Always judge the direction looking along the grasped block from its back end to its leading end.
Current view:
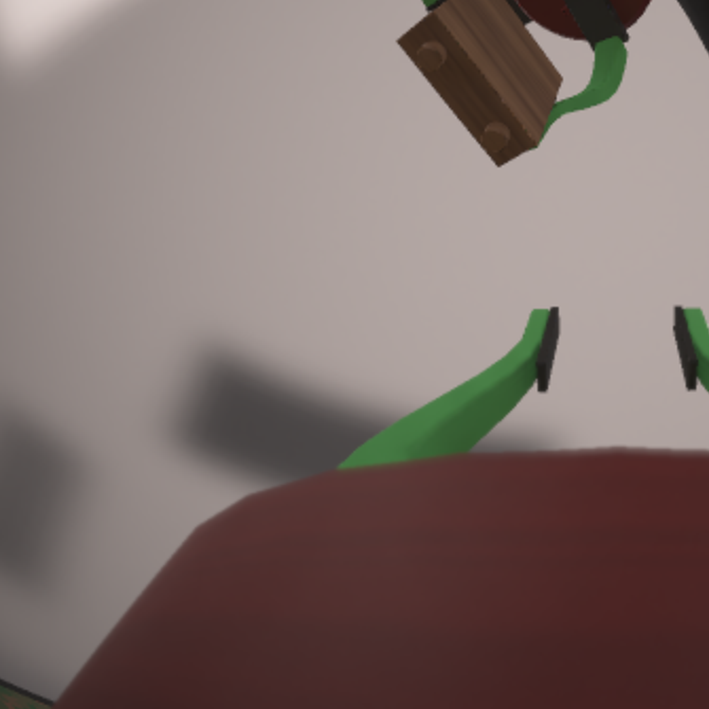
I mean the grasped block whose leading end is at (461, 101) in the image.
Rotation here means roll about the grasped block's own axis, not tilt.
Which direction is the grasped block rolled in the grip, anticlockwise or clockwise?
Clockwise
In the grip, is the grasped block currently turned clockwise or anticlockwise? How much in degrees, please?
6 deg clockwise
